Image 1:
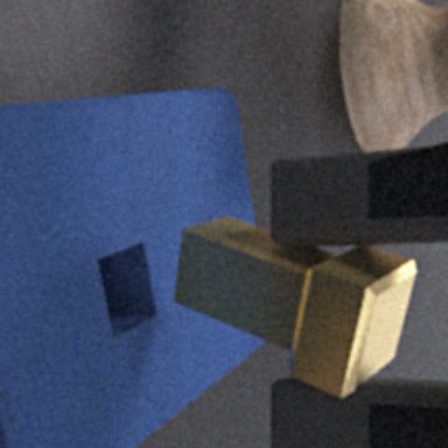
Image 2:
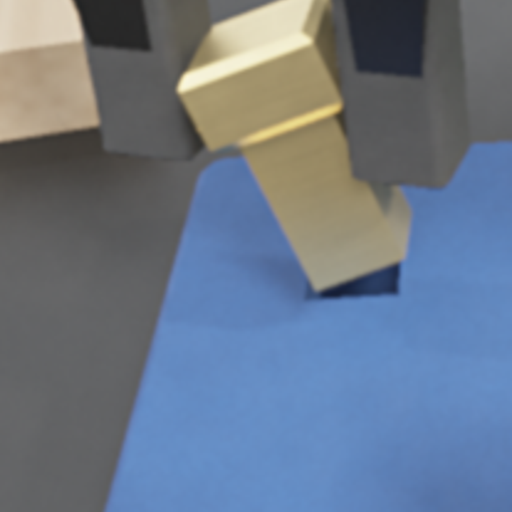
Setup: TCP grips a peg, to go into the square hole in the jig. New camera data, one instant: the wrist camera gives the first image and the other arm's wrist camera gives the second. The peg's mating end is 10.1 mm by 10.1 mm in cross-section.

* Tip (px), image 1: (201, 257)
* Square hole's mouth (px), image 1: (128, 288)
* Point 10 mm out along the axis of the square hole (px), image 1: (196, 287)
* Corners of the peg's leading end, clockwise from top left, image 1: (182, 229), (227, 215), (217, 283), (173, 302)
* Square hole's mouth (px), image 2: (355, 268)
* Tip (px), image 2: (365, 250)
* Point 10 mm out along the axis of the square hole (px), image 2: (346, 196)
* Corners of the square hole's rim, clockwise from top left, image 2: (313, 243), (402, 237), (398, 295), (304, 301)
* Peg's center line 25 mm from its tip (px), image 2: (263, 50)
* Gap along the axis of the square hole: 7.5 mm
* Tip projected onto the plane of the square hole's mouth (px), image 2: (371, 305)
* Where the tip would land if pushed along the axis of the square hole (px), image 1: (152, 259)
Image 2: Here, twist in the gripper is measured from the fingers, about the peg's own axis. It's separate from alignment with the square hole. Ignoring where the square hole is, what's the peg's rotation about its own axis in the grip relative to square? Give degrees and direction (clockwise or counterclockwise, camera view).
16.8° counterclockwise
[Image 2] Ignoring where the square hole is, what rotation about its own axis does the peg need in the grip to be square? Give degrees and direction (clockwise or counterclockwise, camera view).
16.8° clockwise
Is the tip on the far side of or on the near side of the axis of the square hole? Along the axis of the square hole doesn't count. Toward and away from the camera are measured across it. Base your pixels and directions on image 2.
Near side
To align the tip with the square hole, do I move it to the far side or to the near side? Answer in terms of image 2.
Far side
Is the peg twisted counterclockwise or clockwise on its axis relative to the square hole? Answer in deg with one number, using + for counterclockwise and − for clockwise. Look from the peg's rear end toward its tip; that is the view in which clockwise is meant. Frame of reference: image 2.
0.0
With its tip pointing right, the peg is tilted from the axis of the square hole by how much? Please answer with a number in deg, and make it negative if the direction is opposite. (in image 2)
+17.8
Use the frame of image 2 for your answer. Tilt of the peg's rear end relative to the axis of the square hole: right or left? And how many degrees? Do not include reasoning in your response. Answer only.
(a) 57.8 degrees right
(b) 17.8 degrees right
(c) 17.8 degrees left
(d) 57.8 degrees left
c
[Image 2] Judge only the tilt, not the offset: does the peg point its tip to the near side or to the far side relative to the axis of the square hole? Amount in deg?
Near side, 10.5 degrees
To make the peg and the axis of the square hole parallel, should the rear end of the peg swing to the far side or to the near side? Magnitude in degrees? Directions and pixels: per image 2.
Near side, 10.5 degrees
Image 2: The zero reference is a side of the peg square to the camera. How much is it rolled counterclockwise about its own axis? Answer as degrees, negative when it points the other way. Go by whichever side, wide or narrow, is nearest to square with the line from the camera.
-18.3
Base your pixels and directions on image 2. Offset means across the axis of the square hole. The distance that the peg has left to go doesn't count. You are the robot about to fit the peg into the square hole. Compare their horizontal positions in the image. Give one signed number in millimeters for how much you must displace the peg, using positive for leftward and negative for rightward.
+1.3 mm
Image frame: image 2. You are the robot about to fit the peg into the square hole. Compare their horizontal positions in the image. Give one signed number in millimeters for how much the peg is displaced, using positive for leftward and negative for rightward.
-1.3 mm
